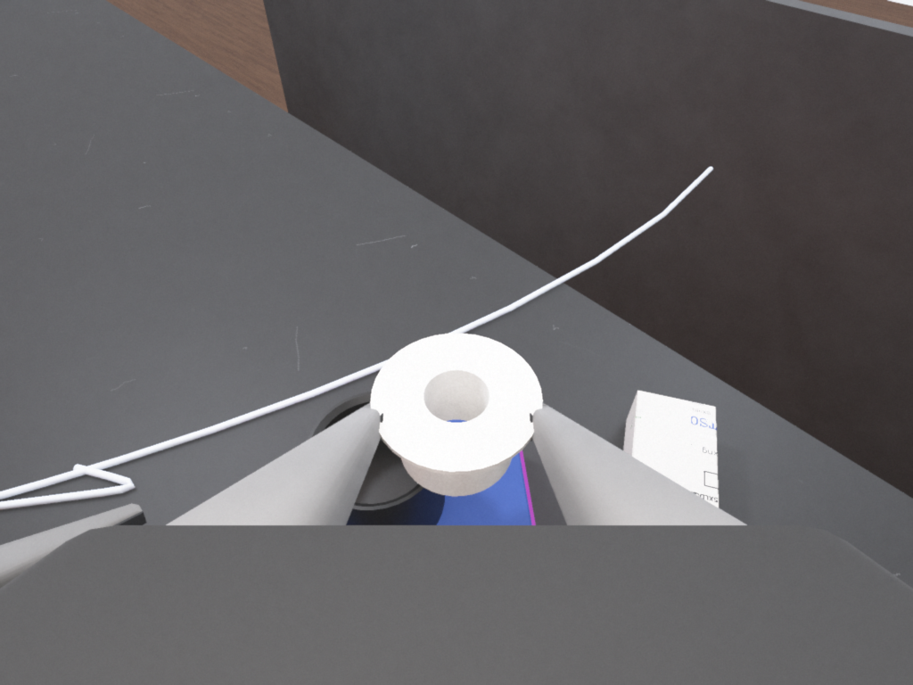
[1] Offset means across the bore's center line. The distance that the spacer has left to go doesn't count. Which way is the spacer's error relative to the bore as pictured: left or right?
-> Right

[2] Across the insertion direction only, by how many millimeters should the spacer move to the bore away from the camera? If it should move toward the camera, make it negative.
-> +8 mm
